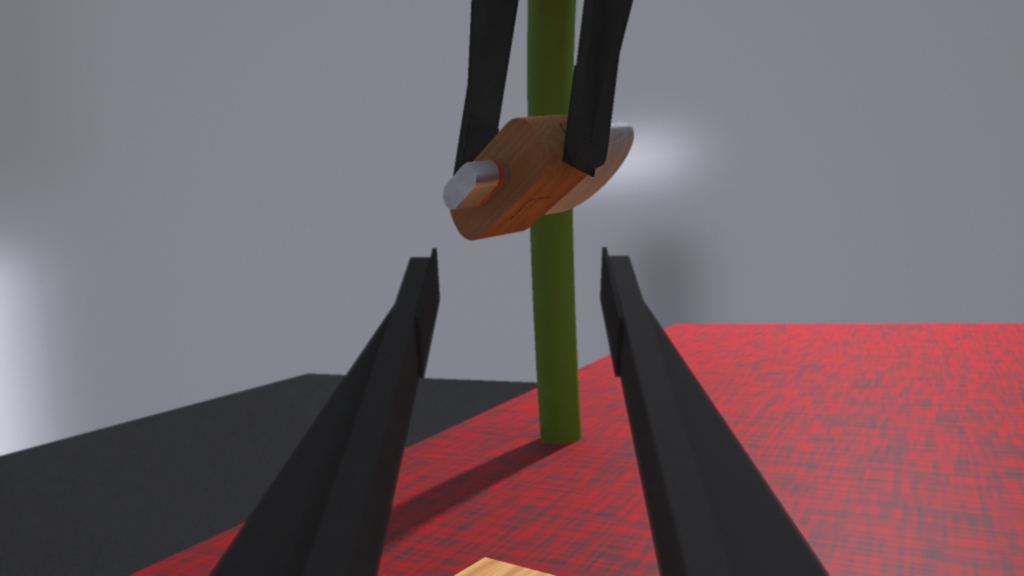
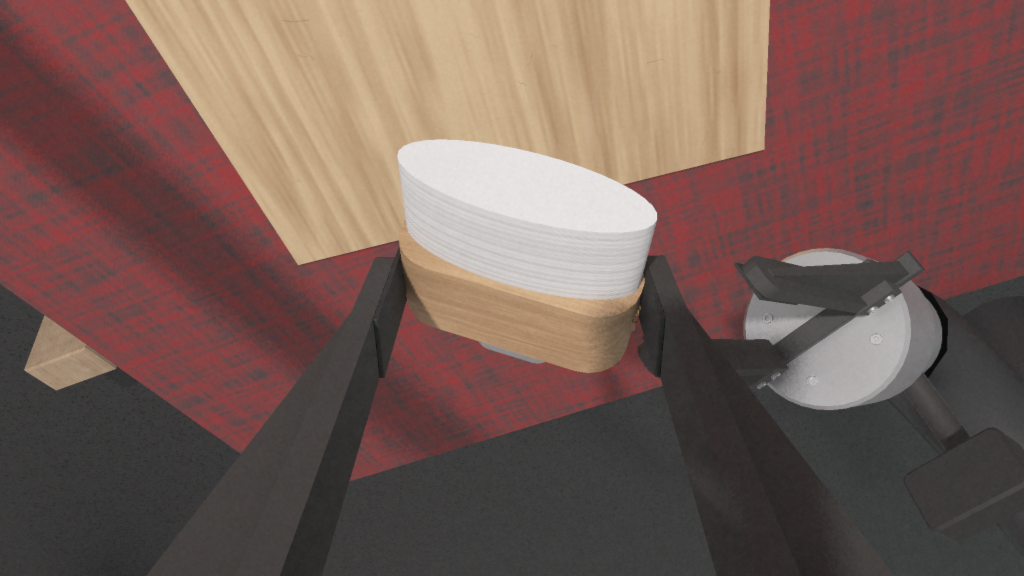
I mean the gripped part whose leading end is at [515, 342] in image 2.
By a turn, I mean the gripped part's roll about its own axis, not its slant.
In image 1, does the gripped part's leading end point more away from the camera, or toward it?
Toward

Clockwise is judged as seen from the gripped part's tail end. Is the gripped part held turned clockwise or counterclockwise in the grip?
Clockwise

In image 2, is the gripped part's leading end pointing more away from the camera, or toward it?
Away
